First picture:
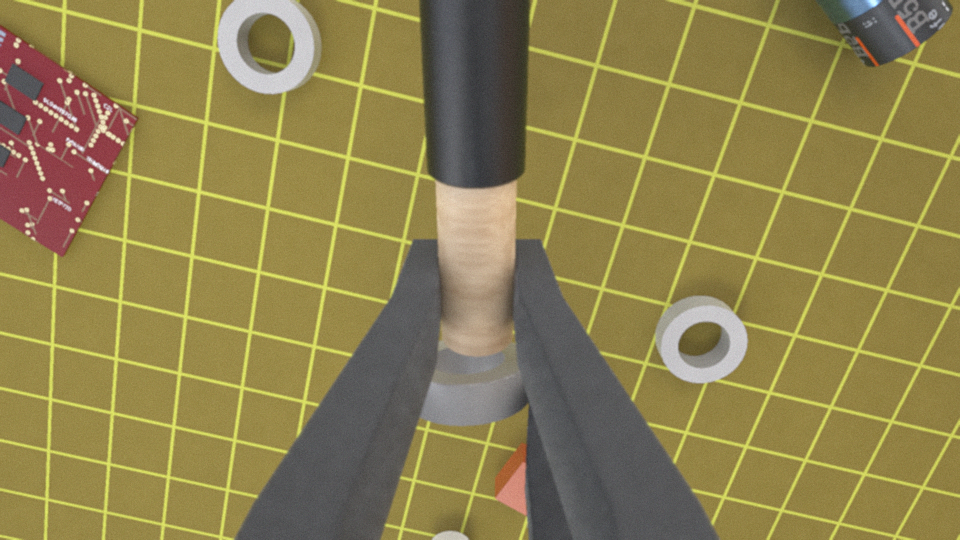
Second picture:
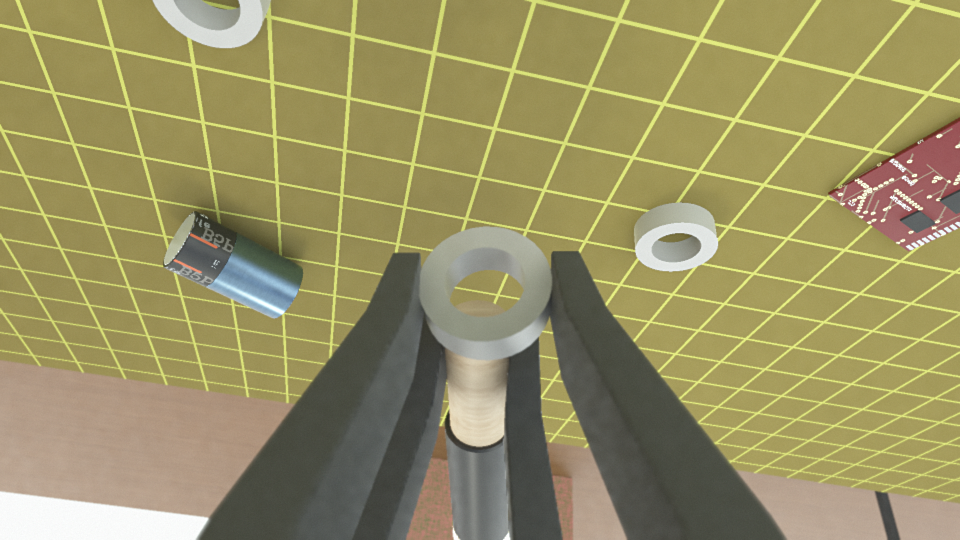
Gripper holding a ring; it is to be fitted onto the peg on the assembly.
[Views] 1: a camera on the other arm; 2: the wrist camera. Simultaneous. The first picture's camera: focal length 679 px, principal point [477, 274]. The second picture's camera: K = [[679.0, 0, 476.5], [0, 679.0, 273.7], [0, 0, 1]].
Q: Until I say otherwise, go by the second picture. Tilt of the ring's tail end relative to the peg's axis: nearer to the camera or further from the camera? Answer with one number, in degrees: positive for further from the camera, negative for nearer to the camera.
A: -15
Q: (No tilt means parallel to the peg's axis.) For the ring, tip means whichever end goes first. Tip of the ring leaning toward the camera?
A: No
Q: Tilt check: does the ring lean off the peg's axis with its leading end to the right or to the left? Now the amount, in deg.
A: 4° right
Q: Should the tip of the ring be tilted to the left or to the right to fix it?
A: The tip should be tilted to the left.
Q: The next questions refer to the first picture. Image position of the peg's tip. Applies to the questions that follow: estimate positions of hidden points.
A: [477, 334]
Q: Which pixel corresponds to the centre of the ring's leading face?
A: [466, 358]
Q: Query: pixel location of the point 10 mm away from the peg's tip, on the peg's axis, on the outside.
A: [477, 368]
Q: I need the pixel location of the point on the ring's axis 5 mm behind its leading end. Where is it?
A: [467, 377]
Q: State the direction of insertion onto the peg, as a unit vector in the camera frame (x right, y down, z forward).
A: [-0.01, -0.86, -0.51]
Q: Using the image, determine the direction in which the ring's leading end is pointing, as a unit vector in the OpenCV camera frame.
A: [-0.05, -0.96, -0.26]
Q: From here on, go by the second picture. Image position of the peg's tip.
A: [477, 324]
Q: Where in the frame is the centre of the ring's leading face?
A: [487, 302]
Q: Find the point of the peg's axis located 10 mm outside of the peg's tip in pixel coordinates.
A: [476, 296]
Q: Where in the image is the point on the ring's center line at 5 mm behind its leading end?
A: [486, 292]
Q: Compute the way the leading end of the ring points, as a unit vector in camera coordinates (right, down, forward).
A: [0.09, 0.52, 0.85]
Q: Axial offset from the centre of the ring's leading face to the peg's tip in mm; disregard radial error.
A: 7.5 mm
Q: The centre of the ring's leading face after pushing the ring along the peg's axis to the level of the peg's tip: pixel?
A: [487, 323]
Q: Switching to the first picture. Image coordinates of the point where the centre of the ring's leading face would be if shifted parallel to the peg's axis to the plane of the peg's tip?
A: [466, 333]
